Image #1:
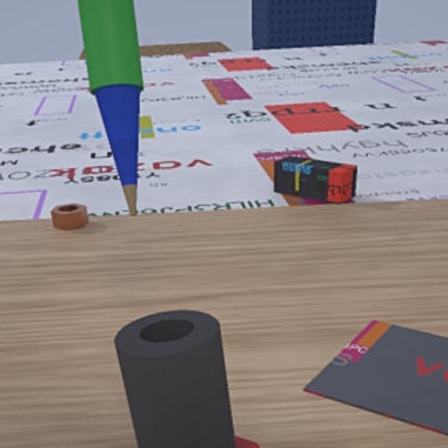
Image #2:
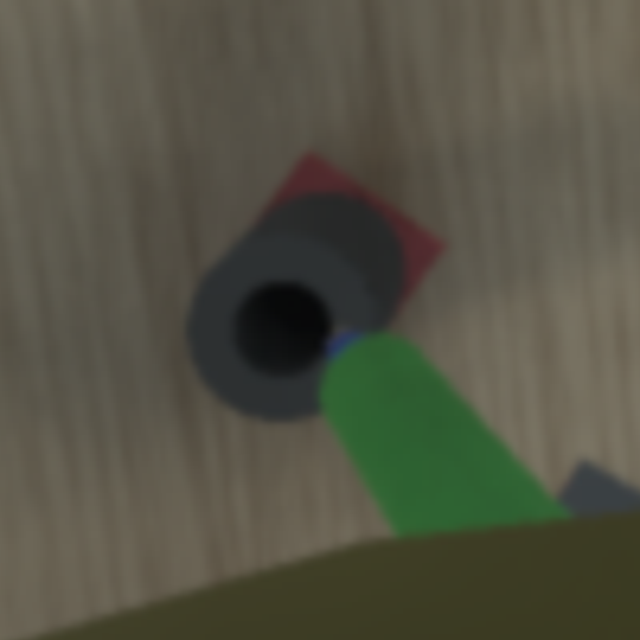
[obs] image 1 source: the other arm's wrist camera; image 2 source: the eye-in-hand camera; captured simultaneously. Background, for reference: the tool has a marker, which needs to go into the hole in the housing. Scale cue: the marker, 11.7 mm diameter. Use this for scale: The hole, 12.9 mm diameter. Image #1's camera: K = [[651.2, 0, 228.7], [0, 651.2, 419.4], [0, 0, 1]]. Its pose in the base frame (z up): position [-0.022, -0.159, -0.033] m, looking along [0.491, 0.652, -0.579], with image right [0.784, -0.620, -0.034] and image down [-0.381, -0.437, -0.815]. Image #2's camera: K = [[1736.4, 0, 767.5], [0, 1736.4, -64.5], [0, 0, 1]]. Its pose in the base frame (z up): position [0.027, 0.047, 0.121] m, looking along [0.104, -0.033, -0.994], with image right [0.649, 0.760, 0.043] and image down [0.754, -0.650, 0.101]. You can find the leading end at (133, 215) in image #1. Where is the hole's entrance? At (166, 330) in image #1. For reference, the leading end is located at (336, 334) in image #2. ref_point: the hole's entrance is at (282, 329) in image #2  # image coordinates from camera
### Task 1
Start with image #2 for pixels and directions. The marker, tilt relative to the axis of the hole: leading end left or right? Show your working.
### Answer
Leading end at (336, 334)
50 mm back along its center line: (426, 456)
If it were straight, that would be at (256, 471)
The difference has a component of 167.1 px right
At about 11.3 px/mm, that's 167.1 / 11.3 = 14.8 mm
Its back end leans asin(14.8 / 50) = 17° that way, so its leading end points left
Answer: Left
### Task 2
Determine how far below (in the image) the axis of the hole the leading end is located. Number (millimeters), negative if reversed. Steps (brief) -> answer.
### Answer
Leading end at (336, 334), hole at (282, 329)
Gap along the axis ≈ 24.1 mm
Pushed straight in, it lands at (362, 289)
Its miss has a component of 38.1 px up in the image
Scale that way ≈ 7.58 px/mm
Offset = 38.1 / 7.58 = 5.0 mm
Answer: -5.0
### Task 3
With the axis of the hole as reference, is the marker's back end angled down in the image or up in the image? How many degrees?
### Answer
0°
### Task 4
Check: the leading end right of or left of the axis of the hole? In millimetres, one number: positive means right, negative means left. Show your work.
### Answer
Leading end at (336, 334), hole at (282, 329)
Gap along the axis ≈ 24.1 mm
Pushed straight in, it lands at (362, 289)
Its miss has a component of 80.4 px right
Scale that way ≈ 7.77 px/mm
Offset = 80.4 / 7.77 = 10.3 mm
Answer: 10.3
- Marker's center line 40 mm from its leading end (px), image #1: (108, 19)
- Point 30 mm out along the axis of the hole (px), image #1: (143, 198)
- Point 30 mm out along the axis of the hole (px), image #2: (236, 392)
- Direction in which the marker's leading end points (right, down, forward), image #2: [-0.39, -0.01, 0.92]
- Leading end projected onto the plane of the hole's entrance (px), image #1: (152, 314)
